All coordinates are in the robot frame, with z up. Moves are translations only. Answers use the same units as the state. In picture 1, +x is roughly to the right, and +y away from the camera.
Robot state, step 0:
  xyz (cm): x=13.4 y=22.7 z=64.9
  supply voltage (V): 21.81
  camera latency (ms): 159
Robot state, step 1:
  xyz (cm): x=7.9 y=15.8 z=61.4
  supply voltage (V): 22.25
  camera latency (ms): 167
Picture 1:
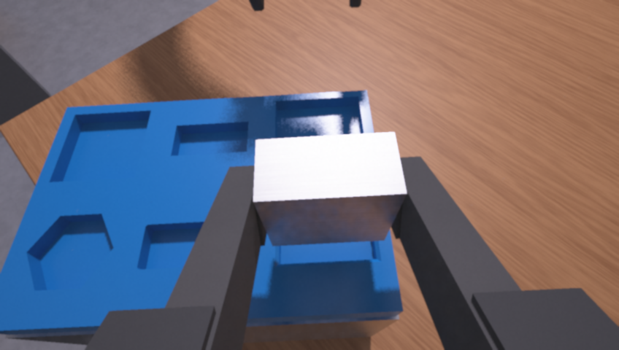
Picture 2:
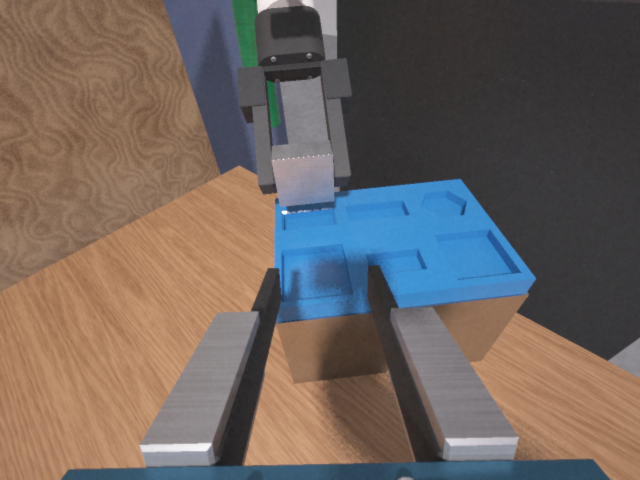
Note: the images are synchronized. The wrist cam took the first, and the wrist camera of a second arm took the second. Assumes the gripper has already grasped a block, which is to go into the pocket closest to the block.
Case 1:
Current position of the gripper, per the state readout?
x=7.9 y=15.8 z=61.4
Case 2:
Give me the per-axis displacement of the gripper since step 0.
x=-5.5 y=-6.9 z=-3.5
